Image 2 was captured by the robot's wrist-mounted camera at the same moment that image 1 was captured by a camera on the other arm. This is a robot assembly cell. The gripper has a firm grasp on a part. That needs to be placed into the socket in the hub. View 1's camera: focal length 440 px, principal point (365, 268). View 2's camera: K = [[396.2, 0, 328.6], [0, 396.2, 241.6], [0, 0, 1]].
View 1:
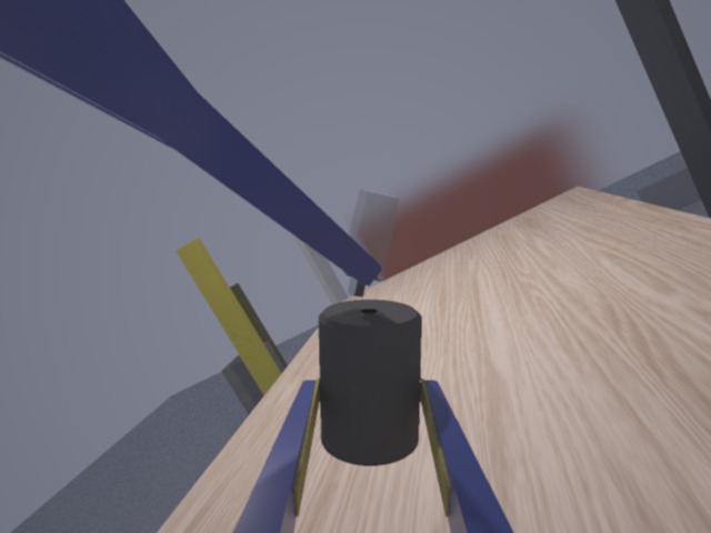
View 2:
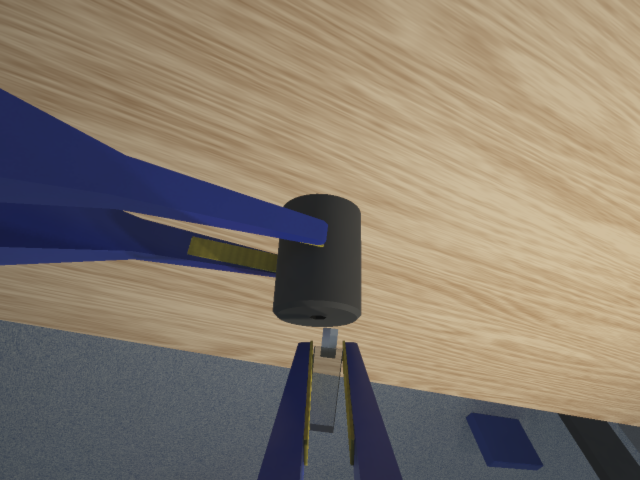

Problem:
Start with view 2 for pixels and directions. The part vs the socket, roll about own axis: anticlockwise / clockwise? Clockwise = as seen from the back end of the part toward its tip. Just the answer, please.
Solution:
Anticlockwise
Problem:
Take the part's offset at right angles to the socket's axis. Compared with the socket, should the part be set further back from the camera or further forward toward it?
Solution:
Further back
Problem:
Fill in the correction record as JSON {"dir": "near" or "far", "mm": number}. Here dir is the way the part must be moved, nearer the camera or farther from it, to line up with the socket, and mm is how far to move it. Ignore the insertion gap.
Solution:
{"dir": "far", "mm": 2.7}
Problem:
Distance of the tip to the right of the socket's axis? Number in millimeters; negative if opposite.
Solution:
4.3
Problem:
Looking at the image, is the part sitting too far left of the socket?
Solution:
No
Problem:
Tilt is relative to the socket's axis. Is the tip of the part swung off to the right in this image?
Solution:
Yes.
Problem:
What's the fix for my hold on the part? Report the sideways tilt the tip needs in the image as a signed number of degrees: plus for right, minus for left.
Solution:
-4°
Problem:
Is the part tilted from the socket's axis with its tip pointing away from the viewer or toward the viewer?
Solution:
Toward
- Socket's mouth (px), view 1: (369, 311)
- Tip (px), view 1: (356, 294)
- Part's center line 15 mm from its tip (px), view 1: (367, 245)
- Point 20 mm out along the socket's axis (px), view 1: (369, 242)
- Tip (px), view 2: (330, 328)
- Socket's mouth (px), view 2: (318, 317)
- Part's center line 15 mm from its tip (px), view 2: (325, 376)
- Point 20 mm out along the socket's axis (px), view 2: (315, 380)
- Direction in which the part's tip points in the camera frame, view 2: [0.11, -0.97, 0.23]
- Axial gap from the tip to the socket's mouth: 4.1 mm
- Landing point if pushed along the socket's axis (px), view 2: (331, 315)
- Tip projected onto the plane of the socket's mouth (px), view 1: (356, 307)
